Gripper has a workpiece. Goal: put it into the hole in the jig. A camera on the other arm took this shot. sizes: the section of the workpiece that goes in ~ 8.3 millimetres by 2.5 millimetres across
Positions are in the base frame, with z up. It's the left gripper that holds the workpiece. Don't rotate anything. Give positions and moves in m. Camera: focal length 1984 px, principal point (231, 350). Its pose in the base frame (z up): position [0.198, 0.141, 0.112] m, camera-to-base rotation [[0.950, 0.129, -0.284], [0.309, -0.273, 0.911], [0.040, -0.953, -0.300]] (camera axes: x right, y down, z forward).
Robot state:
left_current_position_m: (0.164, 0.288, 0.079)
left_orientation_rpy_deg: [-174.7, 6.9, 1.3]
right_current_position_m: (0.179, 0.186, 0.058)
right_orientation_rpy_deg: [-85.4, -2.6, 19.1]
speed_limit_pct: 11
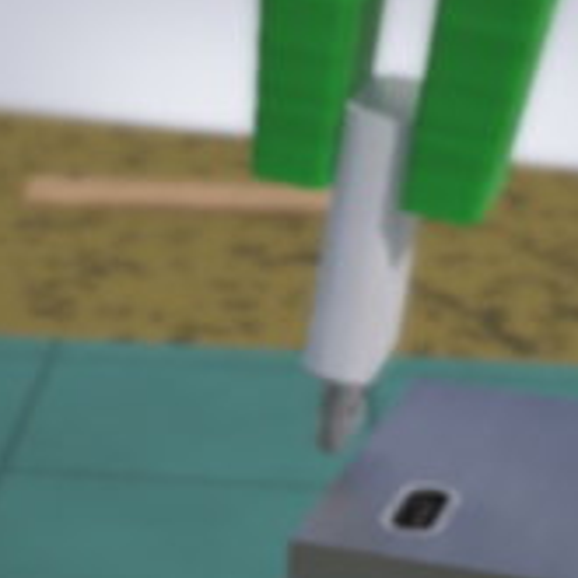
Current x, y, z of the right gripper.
(0.179, 0.186, 0.058)
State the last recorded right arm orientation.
[-85.4, -2.6, 19.1]
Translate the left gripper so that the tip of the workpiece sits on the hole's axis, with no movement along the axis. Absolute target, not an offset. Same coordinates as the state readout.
(0.173, 0.279, 0.079)
